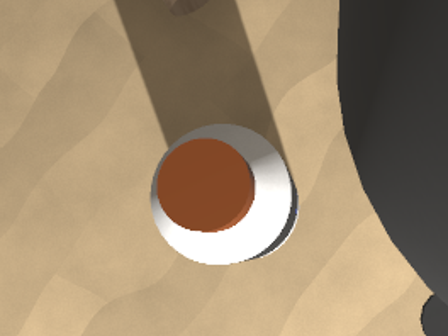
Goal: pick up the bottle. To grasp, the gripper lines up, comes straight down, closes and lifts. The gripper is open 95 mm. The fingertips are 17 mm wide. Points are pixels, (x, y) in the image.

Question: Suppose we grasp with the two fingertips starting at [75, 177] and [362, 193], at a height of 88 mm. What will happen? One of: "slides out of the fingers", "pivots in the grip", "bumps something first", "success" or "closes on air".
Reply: success
